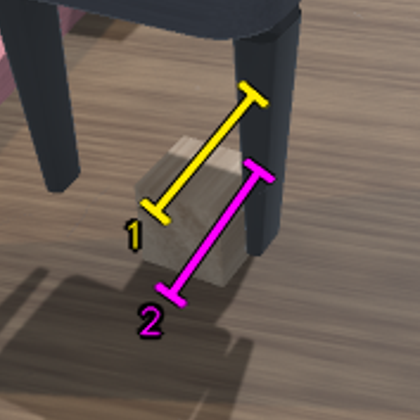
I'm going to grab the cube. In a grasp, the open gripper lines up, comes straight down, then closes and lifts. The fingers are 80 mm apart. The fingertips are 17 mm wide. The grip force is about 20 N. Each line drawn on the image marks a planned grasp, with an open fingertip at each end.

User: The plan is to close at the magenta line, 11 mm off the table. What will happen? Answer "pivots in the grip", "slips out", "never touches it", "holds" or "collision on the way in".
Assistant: holds
